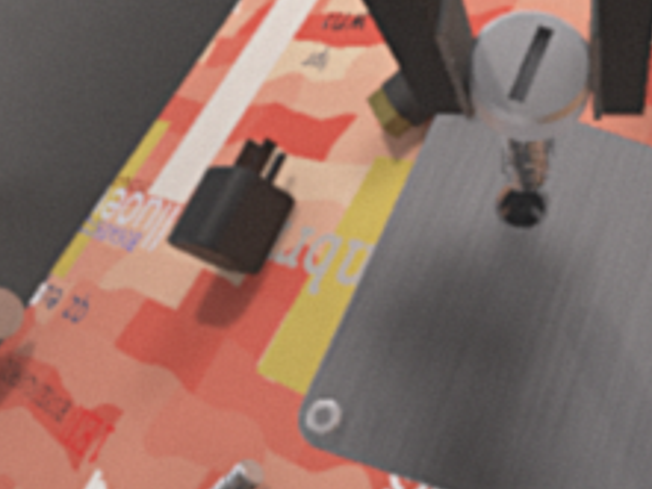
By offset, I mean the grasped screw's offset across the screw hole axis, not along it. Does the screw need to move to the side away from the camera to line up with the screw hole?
No
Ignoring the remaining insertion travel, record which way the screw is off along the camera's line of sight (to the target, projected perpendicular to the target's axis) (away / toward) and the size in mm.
Away, 1.7 mm
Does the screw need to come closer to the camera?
Yes.
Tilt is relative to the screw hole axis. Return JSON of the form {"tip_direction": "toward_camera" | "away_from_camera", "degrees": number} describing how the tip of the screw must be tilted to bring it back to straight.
{"tip_direction": "toward_camera", "degrees": 2.9}
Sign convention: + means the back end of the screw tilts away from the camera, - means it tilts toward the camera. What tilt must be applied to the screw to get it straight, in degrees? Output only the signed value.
+2.9
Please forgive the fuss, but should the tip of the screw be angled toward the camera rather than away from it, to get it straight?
Yes
